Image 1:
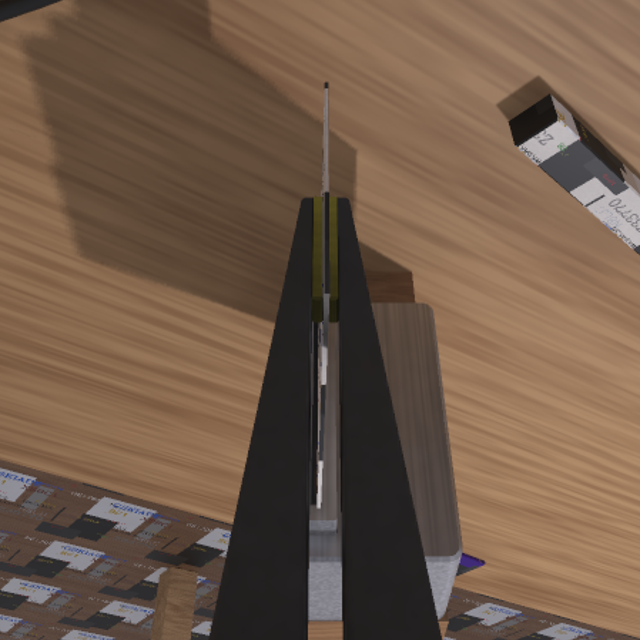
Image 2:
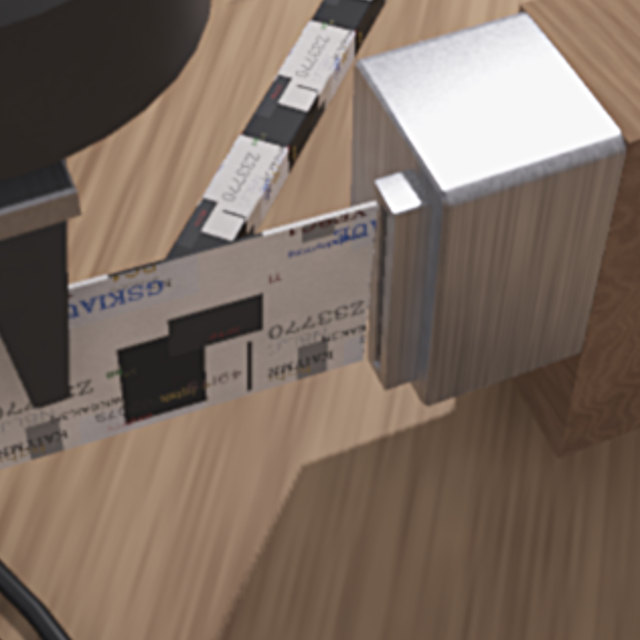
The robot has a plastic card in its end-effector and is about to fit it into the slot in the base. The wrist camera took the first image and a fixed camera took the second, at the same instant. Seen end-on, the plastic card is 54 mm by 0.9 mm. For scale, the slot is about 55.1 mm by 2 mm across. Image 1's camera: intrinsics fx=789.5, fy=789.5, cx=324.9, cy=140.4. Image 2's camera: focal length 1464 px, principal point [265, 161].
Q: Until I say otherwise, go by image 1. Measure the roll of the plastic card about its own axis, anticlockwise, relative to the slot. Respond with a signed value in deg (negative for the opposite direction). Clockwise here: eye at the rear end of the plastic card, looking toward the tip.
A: 0
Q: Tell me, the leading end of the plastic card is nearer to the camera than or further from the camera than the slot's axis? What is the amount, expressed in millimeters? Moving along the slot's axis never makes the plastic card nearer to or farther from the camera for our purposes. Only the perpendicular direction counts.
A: nearer, 2.4 mm
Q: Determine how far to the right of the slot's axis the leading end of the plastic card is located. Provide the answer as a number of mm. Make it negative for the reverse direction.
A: 0.9
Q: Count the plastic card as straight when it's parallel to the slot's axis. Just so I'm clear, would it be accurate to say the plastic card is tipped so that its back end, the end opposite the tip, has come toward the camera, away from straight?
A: Yes
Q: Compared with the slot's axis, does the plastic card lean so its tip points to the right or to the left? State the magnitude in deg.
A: left, 1°
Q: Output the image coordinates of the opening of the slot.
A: [316, 398]
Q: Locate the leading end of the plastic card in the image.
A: [319, 402]
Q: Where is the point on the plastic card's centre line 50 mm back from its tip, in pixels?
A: [323, 288]
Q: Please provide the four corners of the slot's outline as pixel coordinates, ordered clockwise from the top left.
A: [313, 314], [320, 314], [319, 500], [311, 500]
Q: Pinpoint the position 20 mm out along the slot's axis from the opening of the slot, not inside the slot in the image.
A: [315, 355]
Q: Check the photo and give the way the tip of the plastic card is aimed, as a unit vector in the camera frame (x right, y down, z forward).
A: [-0.02, 0.73, 0.69]
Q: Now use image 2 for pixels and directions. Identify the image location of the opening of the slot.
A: [380, 292]
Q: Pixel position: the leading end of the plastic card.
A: [369, 285]
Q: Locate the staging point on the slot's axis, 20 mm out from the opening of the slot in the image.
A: [295, 320]
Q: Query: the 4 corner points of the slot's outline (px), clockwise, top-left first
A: [382, 207], [386, 214], [378, 367], [374, 360]
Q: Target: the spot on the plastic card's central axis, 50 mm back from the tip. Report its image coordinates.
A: [149, 349]
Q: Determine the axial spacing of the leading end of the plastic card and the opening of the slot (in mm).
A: 2.1 mm
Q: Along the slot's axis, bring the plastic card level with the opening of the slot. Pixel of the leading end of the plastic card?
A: [378, 282]
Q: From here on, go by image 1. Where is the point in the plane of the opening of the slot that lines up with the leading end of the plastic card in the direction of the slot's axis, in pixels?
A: [319, 406]
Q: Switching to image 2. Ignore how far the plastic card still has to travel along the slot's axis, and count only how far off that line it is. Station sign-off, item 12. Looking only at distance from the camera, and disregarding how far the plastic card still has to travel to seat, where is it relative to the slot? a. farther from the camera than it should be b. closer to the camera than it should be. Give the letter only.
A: b
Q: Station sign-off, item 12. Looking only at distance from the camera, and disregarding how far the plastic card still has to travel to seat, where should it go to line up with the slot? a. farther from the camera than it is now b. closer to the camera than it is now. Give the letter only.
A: a
